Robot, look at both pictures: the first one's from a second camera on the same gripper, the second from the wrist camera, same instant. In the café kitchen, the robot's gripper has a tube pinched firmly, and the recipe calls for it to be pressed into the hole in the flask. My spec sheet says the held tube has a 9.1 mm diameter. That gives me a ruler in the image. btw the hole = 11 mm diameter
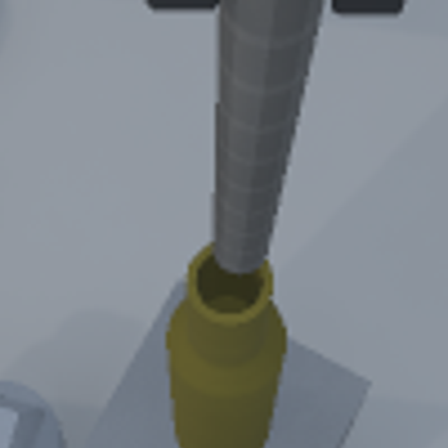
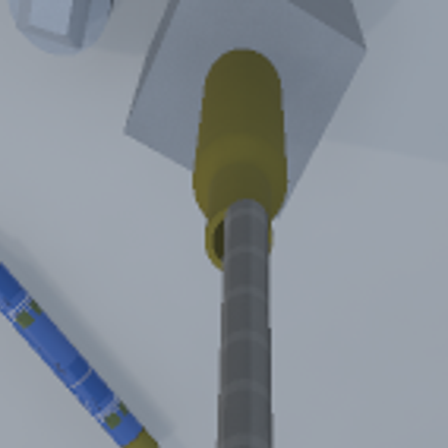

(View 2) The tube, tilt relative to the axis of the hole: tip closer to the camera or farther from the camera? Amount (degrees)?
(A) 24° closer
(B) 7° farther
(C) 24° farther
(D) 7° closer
D
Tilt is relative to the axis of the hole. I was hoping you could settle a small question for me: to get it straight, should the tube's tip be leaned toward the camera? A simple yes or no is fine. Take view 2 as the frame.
No
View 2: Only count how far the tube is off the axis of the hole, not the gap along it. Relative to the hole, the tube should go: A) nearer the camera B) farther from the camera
B
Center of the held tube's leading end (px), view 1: [240, 246]
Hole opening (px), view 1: [229, 281]
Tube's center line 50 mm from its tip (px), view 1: [248, 184]
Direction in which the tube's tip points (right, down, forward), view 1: [0.02, 0.00, 1.00]
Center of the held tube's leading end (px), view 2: [246, 221]
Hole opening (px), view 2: [238, 242]
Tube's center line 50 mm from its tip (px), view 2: [245, 348]
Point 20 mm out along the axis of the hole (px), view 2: [237, 276]
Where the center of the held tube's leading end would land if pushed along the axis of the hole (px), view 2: [246, 216]
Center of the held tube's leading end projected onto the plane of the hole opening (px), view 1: [240, 251]
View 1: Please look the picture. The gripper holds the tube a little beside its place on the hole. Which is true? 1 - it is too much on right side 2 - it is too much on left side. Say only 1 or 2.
1
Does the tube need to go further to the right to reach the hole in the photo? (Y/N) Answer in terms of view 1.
N
